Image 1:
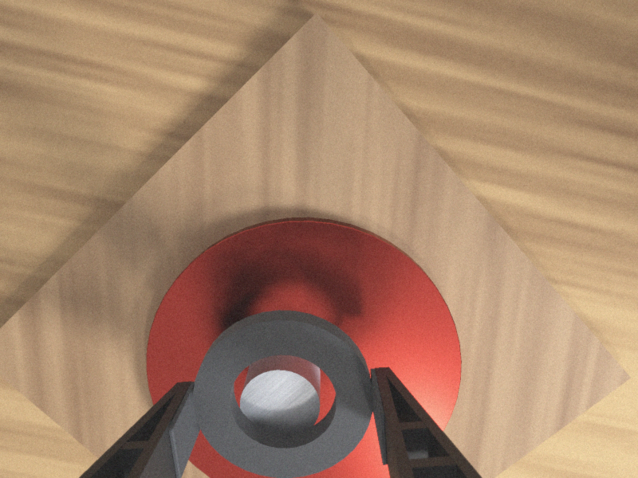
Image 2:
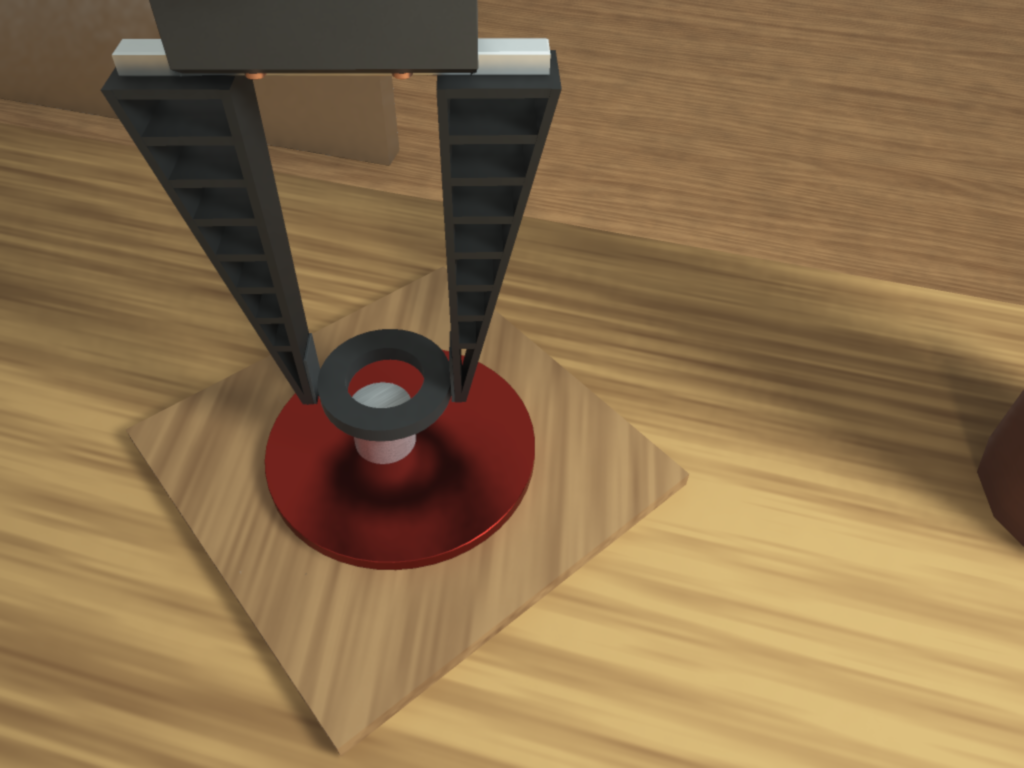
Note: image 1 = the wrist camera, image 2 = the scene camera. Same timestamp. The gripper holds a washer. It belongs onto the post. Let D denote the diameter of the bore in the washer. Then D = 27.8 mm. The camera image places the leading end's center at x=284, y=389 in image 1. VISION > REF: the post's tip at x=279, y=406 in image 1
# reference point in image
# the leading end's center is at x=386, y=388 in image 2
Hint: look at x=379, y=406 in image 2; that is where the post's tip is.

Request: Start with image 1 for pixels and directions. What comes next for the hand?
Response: Move the washer 6.8 mm further from the camera. Then push it straight on.
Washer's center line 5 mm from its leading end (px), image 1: x=283, y=399
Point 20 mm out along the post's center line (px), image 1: x=273, y=453
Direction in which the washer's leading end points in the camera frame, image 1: [0.00, -0.27, 0.96]
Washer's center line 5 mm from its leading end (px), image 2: x=385, y=379
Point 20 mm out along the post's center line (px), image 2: x=373, y=368
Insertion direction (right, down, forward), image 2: [-0.01, 0.66, 0.75]
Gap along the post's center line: 2.0 mm
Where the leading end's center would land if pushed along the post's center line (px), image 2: x=387, y=392
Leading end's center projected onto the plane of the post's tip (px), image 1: x=285, y=385

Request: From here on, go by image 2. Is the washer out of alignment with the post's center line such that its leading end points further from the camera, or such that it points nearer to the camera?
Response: Further
